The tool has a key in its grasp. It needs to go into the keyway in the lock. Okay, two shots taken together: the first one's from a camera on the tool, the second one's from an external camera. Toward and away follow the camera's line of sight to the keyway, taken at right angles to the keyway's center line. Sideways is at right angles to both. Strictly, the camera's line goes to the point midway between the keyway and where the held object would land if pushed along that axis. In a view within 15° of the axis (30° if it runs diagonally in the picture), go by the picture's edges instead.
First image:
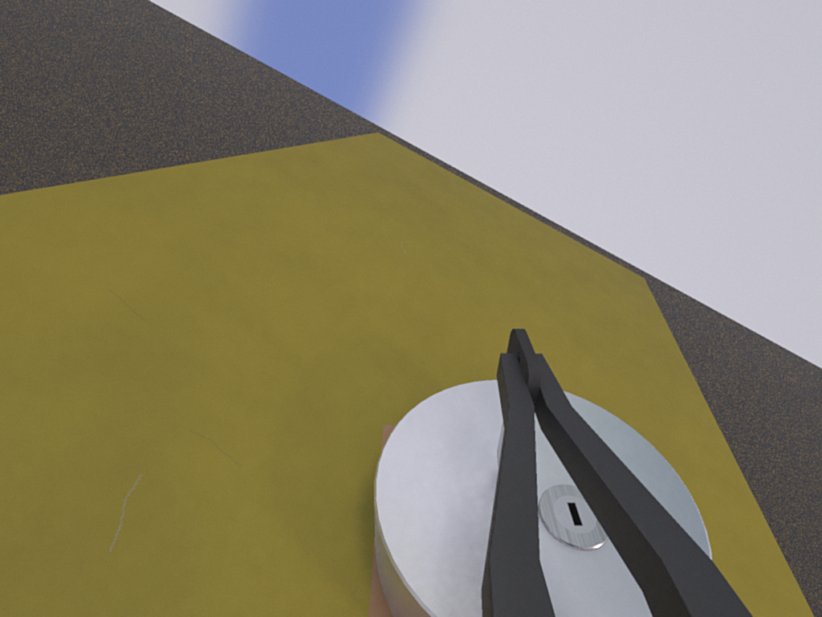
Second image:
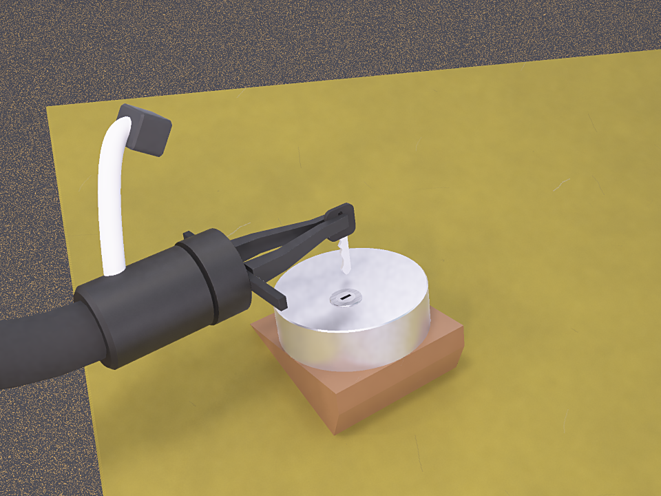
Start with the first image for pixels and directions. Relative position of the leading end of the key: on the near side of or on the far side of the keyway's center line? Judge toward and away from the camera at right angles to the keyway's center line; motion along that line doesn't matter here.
far side
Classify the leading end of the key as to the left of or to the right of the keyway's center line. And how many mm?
28 mm left
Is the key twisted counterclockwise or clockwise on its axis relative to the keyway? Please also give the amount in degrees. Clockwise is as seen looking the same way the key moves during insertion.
1° counterclockwise
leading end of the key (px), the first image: [501, 464]
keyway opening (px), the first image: [574, 513]
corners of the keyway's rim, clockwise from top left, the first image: [566, 502], [575, 502], [582, 525], [574, 525]
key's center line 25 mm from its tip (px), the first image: [510, 418]
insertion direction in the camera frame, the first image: [-0.02, 0.84, 0.54]
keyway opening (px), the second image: [345, 297]
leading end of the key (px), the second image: [346, 273]
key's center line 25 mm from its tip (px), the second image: [342, 245]
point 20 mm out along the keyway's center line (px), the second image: [342, 273]
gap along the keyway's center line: 3 mm
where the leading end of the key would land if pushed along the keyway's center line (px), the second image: [346, 276]
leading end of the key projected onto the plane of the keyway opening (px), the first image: [500, 469]
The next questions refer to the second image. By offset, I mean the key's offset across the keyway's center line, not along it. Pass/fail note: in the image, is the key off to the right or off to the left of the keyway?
Off to the right
